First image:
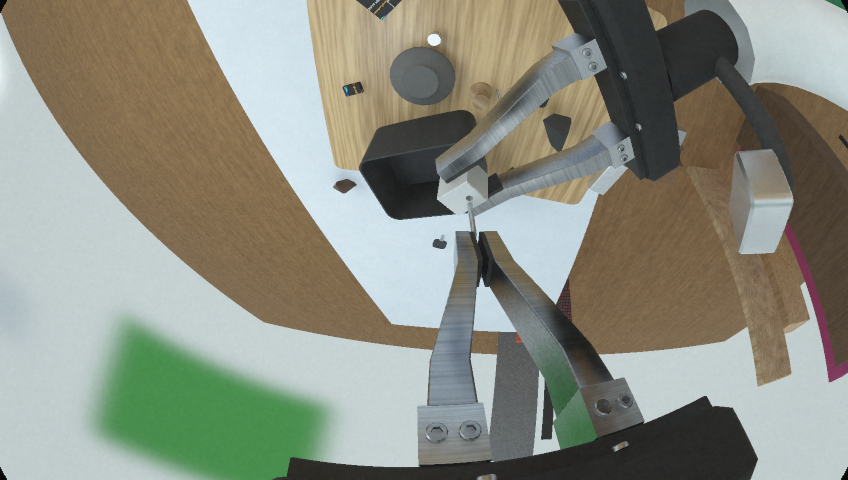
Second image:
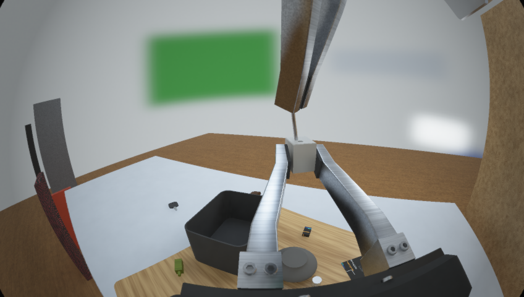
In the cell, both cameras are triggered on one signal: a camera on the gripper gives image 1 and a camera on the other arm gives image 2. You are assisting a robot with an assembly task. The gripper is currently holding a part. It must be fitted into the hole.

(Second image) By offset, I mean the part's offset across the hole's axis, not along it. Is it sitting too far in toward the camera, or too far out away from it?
Too far out away from it
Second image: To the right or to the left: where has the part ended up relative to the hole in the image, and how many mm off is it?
To the left, 3 mm
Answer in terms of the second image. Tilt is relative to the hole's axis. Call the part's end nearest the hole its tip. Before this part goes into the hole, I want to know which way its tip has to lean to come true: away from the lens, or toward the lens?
Toward the lens
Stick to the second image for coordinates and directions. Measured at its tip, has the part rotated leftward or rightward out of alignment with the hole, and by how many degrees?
Rightward, 7°
